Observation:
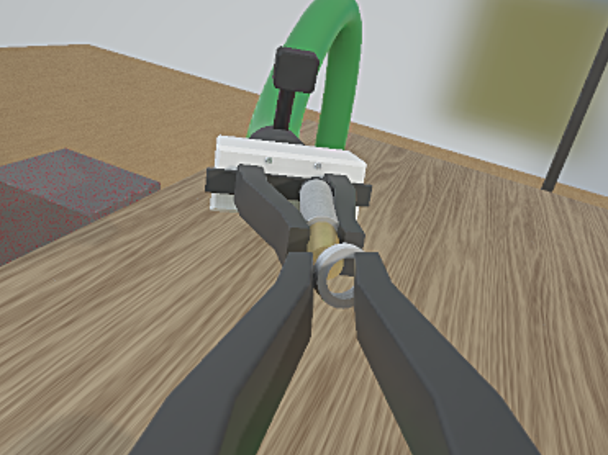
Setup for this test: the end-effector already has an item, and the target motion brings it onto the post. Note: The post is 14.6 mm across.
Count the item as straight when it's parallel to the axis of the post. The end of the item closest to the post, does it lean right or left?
It leans left.
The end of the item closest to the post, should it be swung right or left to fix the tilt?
It should be swung right.
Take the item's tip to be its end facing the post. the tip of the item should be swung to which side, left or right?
right
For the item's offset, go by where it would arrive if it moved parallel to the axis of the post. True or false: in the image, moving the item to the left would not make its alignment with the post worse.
True
